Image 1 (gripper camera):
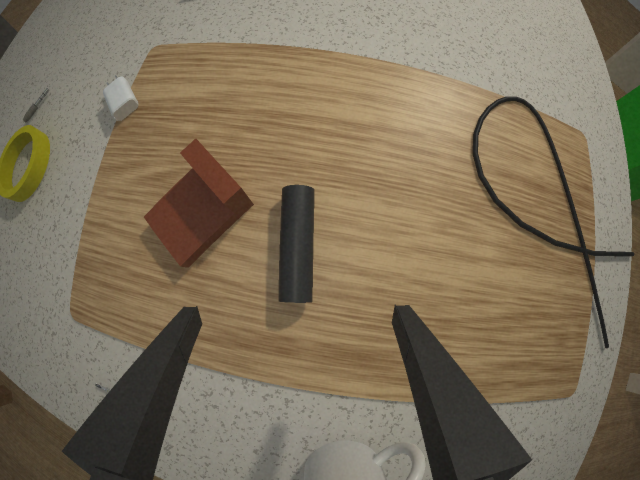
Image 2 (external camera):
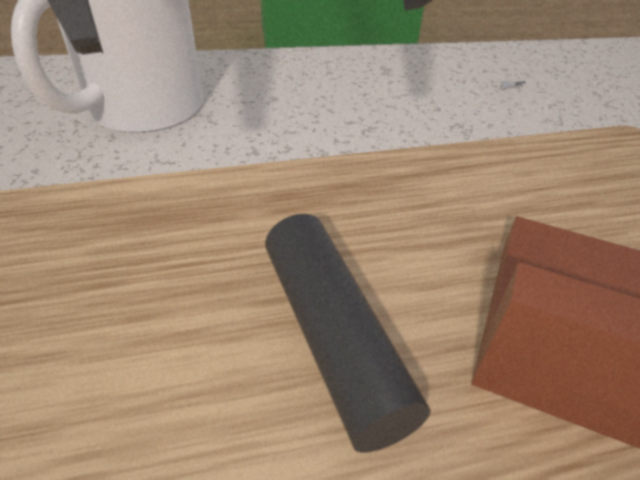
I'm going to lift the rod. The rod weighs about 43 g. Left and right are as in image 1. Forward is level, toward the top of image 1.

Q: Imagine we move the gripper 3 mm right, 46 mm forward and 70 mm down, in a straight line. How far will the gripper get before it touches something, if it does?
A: All the way

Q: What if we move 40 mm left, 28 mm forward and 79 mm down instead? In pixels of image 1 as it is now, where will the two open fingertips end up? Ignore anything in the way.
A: (190, 267) and (313, 266)

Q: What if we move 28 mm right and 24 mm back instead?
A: (254, 363) and (444, 355)

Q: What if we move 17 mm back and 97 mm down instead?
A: (243, 324) and (362, 323)

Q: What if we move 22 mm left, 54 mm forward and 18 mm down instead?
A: (180, 218) and (344, 214)

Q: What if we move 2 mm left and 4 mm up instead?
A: (194, 315) and (391, 314)

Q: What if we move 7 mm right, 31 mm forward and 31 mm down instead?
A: (228, 259) and (390, 257)

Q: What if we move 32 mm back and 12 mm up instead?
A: (193, 381) and (397, 382)

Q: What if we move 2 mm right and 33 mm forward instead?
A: (205, 250) and (396, 248)
